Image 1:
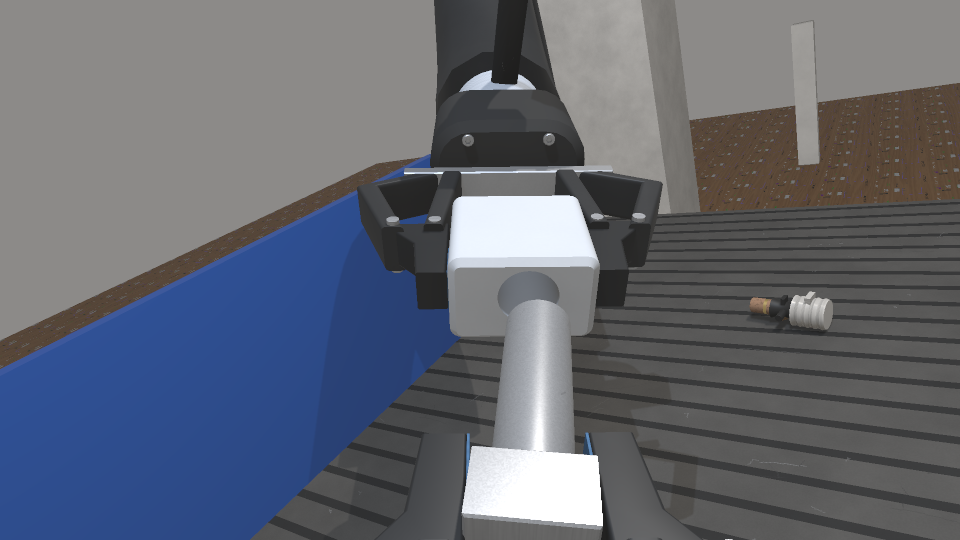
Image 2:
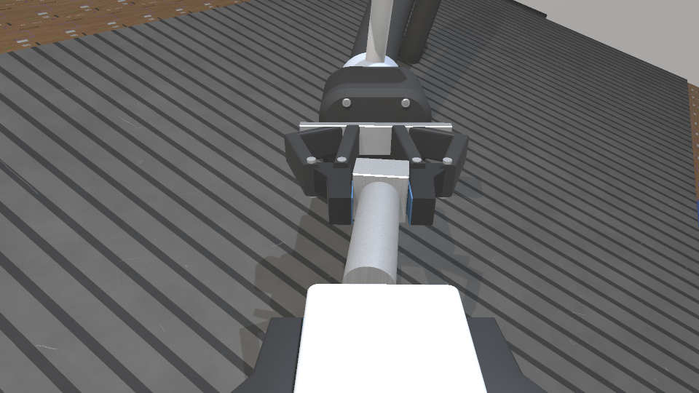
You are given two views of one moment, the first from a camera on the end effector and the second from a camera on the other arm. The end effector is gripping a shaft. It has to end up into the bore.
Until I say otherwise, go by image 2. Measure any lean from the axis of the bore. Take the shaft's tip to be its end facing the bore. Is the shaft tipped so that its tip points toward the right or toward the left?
Its tip points toward the left.
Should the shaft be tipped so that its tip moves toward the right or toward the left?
Its tip should move toward the right.
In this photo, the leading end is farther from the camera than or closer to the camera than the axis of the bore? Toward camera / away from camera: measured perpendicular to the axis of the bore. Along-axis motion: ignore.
farther
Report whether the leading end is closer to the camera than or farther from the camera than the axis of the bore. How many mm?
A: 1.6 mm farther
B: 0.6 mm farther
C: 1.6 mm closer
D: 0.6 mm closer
A
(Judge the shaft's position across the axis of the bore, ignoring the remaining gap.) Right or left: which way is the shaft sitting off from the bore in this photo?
left
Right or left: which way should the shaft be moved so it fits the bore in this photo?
right
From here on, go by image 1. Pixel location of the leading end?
[538, 326]
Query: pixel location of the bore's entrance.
[528, 297]
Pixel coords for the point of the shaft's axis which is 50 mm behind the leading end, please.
[532, 461]
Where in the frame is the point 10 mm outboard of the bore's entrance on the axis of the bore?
[530, 316]
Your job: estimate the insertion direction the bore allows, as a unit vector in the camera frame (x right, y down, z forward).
[0.00, -0.53, 0.85]
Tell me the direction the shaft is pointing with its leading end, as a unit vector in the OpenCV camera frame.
[0.11, -0.53, 0.84]
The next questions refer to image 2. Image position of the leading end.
[368, 287]
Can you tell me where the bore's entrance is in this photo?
[376, 310]
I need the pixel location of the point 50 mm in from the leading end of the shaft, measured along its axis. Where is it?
[378, 208]
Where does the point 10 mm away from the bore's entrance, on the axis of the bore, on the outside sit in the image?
[375, 288]
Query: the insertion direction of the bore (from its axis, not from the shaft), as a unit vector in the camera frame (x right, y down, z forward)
[-0.01, 0.53, -0.85]
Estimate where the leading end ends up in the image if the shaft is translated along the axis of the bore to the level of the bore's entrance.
[369, 313]
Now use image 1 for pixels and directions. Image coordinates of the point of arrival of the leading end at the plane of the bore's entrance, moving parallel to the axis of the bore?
[534, 301]
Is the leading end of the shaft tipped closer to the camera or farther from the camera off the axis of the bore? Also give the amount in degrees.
farther, 1 degree
